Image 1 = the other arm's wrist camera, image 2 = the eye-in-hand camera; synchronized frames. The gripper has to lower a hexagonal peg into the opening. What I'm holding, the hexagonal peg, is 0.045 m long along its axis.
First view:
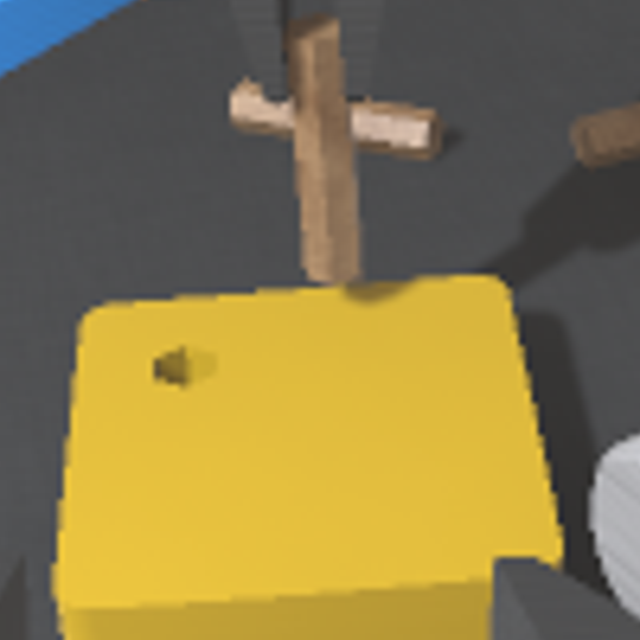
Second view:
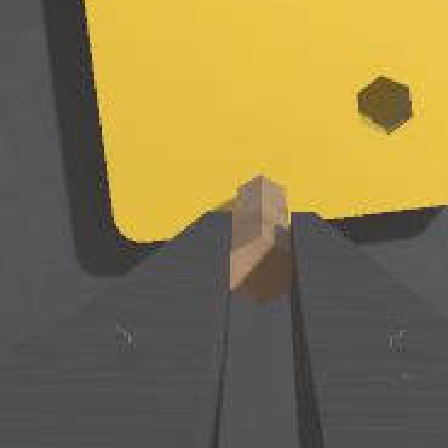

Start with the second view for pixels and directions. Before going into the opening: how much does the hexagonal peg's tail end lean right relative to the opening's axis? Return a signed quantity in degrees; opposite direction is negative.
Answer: 0.0
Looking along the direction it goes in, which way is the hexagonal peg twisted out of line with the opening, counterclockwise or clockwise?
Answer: It's twisted 8.0° clockwise out of line.
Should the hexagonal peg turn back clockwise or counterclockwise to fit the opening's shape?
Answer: counterclockwise
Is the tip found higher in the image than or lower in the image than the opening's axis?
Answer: lower
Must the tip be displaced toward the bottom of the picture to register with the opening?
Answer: no
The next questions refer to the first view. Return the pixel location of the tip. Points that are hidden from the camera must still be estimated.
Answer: (334, 269)
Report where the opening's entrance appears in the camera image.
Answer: (185, 366)
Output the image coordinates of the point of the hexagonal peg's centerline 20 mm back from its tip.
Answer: (326, 166)
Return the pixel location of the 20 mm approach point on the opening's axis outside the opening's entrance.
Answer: (172, 264)
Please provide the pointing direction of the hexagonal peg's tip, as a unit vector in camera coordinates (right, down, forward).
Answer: [0.09, 0.88, 0.47]
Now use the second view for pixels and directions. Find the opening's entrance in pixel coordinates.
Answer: (384, 105)
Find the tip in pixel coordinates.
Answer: (261, 201)
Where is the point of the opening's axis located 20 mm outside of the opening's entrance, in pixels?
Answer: (396, 121)
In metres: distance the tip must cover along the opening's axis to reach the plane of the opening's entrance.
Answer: 0.008 m
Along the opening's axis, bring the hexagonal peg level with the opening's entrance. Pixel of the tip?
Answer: (261, 192)
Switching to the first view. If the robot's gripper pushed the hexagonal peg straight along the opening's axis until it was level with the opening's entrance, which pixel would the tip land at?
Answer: (337, 307)
